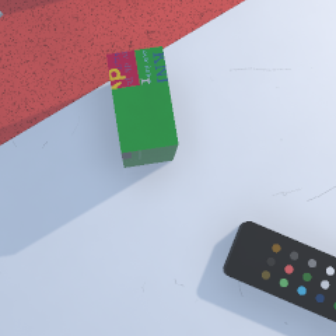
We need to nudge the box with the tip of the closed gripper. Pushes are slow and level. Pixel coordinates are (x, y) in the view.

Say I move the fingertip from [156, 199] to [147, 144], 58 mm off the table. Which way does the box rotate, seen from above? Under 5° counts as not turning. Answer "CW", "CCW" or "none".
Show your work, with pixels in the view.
In the view, it goes mostly up.
The center of mass is at [141, 111].
The push's line passes through the center of mass.
Pushing up, through the center of mass, slides it with almost no turn.
Answer: none
